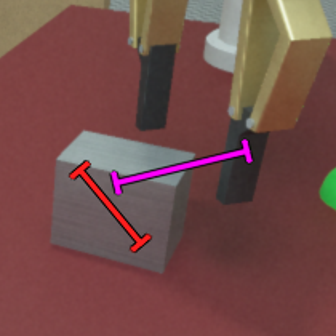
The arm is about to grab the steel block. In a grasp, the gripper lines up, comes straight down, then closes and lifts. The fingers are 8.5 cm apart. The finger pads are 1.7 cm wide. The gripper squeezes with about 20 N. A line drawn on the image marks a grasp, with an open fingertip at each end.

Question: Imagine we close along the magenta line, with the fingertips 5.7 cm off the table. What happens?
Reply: The fingers miss it, and close on air.
